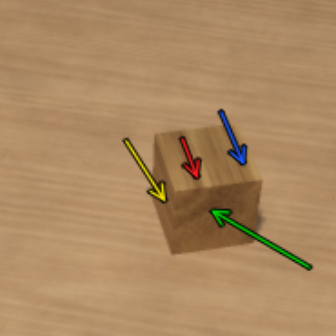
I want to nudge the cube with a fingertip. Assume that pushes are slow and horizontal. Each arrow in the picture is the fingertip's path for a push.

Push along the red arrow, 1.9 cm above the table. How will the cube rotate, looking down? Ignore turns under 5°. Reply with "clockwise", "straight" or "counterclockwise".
straight
